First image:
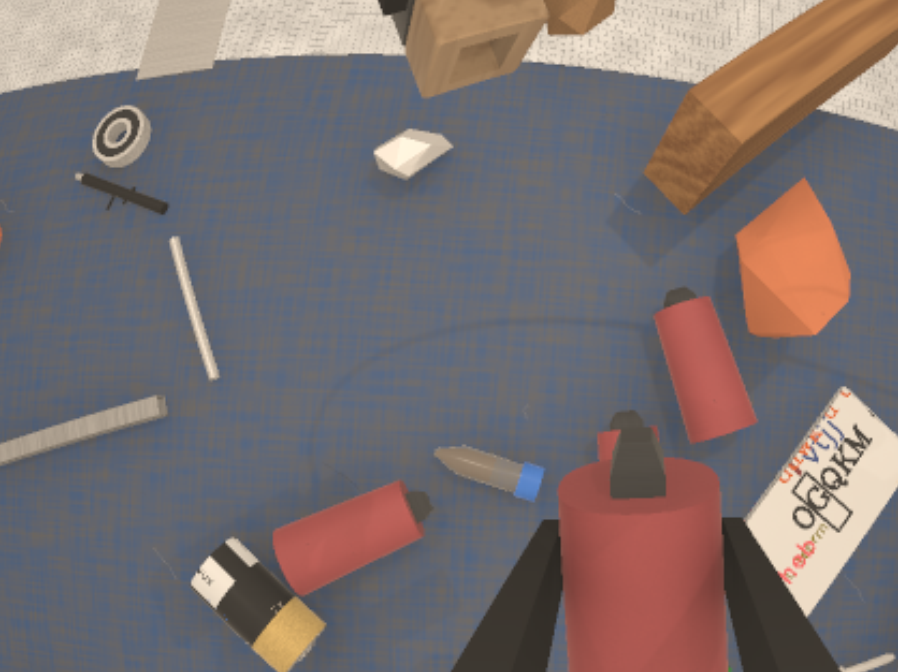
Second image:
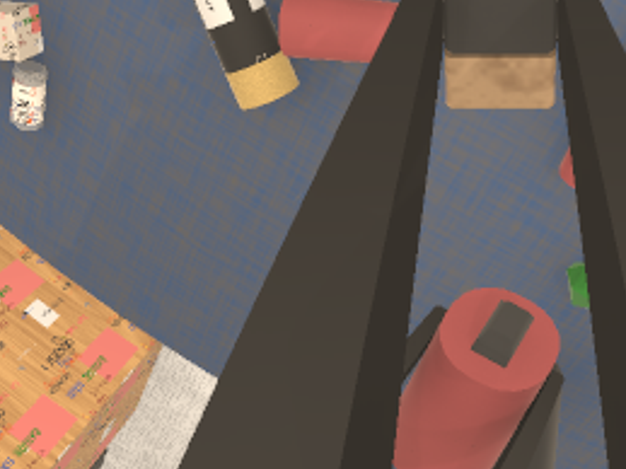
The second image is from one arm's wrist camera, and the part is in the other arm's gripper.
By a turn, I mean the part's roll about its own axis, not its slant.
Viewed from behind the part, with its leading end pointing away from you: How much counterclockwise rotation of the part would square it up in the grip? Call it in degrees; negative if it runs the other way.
0
